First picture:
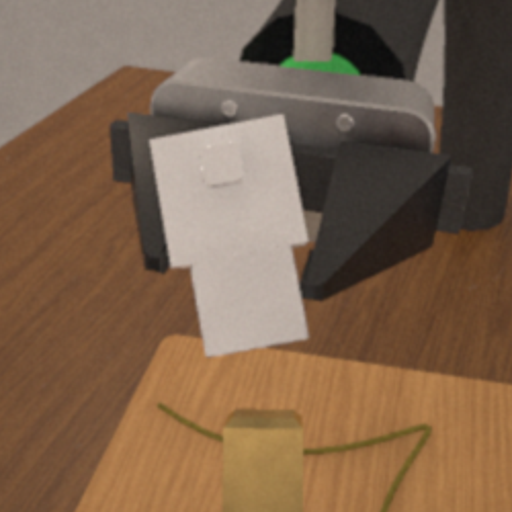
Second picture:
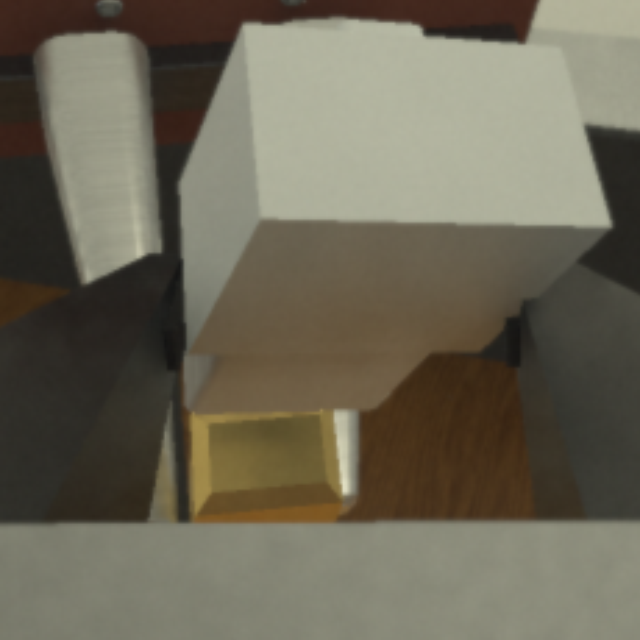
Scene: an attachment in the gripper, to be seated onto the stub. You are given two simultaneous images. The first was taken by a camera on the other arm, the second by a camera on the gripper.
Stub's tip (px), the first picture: [264, 413]
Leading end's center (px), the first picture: [258, 344]
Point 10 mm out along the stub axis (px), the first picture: [264, 369]
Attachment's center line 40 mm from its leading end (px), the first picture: [226, 170]
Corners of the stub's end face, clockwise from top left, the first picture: [235, 408], [293, 409], [294, 417], [232, 416]
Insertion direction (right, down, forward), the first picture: [0.00, 1.00, -0.10]
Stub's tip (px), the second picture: [266, 452]
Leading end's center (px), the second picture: [278, 340]
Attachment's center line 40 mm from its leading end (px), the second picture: [393, 172]
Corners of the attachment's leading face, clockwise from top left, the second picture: [179, 271], [360, 273], [379, 410], [185, 415]
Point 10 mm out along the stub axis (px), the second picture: [271, 426]
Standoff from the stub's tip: 17 mm
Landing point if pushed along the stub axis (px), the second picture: [269, 390]
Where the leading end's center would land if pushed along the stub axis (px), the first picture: [258, 421]
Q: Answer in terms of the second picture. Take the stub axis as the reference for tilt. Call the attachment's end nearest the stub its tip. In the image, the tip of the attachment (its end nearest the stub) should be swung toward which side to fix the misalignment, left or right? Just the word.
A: right
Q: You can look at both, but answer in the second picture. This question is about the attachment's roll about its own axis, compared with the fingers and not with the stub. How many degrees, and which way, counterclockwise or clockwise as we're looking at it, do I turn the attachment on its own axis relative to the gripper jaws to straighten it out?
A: 8 degrees clockwise
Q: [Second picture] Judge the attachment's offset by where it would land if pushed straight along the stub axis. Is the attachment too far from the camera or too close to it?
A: Too far from the camera, by 8 mm.
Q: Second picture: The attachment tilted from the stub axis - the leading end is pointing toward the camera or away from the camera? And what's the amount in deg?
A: Toward, 2°
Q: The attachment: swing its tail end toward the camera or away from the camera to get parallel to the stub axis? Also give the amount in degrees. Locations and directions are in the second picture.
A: Toward, 2°
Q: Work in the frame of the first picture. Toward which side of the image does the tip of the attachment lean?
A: Right
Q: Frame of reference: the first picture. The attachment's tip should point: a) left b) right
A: a
